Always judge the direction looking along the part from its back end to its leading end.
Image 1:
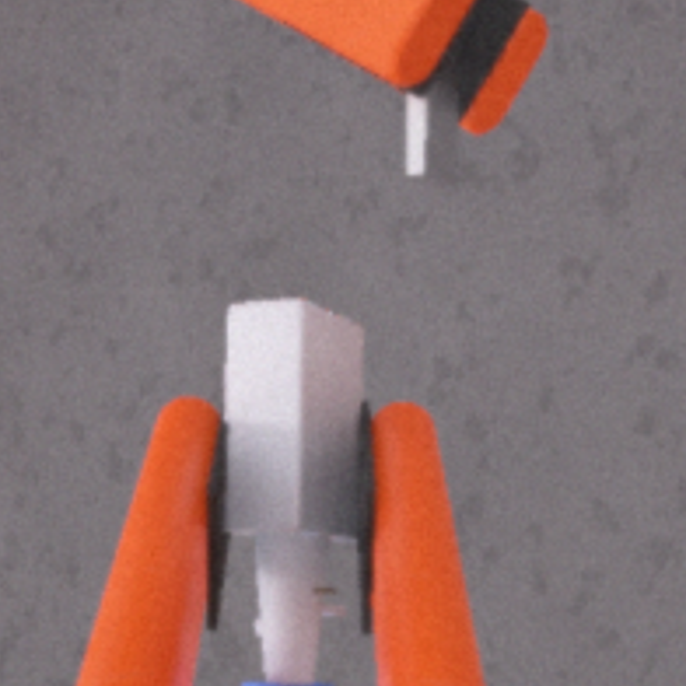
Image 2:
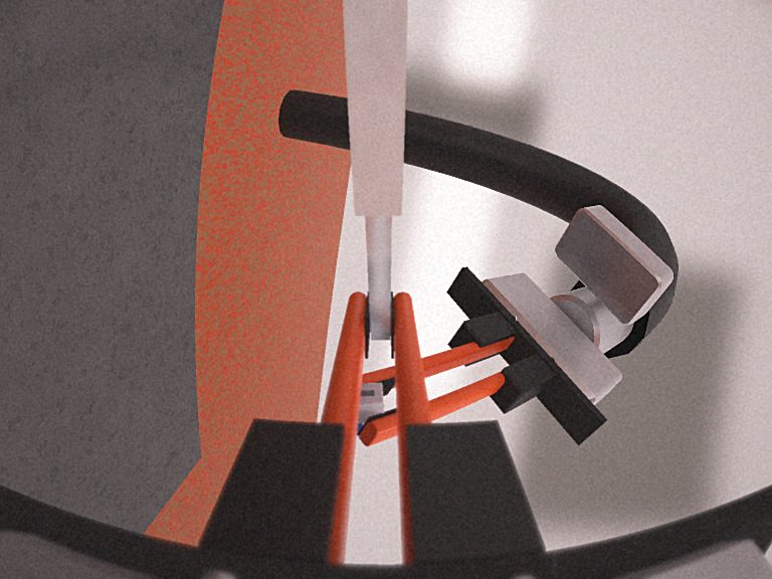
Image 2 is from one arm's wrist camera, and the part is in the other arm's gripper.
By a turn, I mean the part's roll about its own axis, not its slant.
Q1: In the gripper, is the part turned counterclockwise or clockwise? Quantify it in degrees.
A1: 28° counterclockwise
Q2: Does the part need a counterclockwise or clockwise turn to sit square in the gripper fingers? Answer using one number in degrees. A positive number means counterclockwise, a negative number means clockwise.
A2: -28
